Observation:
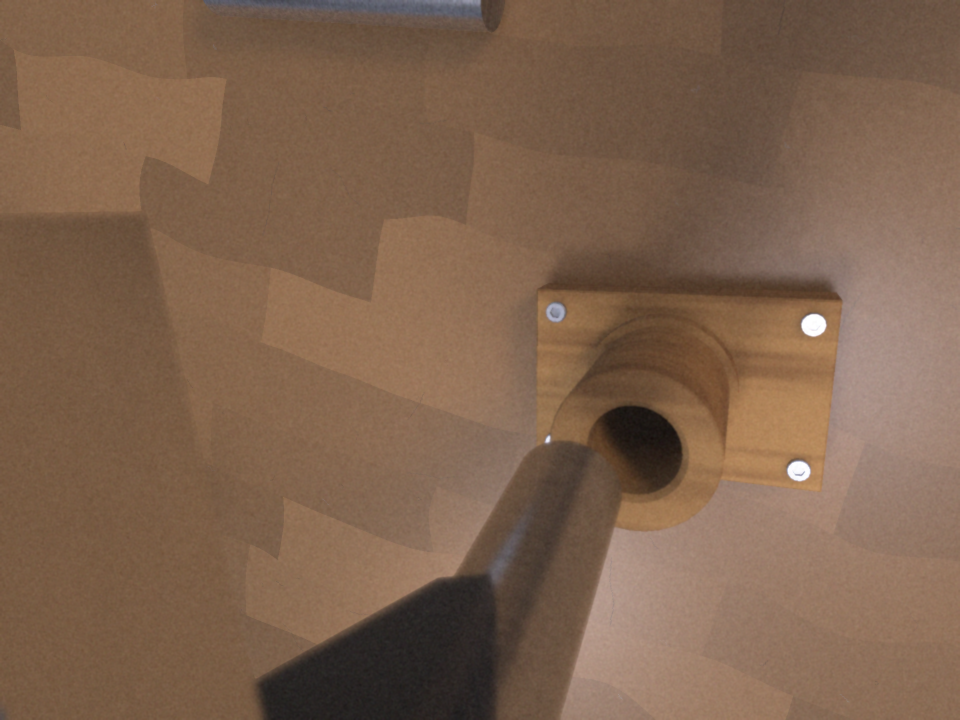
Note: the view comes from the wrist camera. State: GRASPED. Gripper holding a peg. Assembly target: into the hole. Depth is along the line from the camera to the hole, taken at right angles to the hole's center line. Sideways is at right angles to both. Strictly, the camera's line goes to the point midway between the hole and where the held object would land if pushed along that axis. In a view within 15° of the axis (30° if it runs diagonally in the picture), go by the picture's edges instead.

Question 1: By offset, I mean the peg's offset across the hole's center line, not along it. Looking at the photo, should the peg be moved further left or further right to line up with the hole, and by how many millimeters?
Further right, 7 mm
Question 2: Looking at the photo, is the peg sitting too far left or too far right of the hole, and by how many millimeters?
Too far left, 7 mm
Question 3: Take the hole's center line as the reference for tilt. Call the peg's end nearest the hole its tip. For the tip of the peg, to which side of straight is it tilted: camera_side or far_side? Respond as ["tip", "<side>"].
["tip", "camera_side"]
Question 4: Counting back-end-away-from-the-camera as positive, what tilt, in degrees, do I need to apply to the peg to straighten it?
-5 degrees
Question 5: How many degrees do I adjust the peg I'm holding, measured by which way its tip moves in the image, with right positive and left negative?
3°
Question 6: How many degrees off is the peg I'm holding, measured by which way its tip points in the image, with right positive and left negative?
-3°
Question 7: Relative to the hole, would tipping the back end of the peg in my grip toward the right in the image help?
No
